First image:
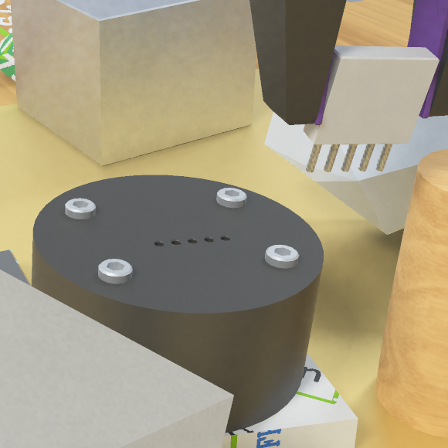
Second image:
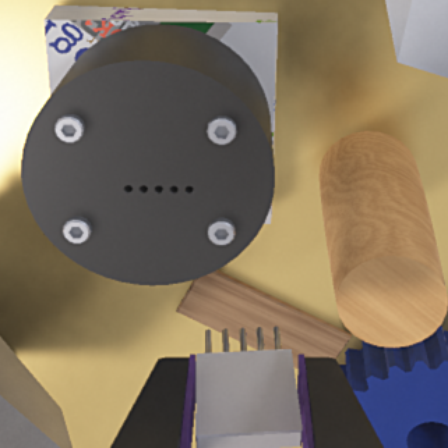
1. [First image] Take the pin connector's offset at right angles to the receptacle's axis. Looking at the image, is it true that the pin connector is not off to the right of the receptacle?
No
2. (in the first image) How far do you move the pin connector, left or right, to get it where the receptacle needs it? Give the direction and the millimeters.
26 mm left
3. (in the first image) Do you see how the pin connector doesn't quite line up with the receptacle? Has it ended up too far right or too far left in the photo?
It's ended up too far right.
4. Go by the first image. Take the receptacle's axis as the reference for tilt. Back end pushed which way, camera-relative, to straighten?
Away from the camera.
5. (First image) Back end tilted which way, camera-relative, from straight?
Toward the camera.
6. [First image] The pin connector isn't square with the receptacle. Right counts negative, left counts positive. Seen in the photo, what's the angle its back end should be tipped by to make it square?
7°
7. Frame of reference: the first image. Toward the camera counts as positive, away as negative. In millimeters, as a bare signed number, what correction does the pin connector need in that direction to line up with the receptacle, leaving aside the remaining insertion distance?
-8
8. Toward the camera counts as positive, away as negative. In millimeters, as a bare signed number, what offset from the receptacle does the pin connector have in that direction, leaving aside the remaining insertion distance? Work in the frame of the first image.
8
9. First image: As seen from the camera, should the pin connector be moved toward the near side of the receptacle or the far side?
far
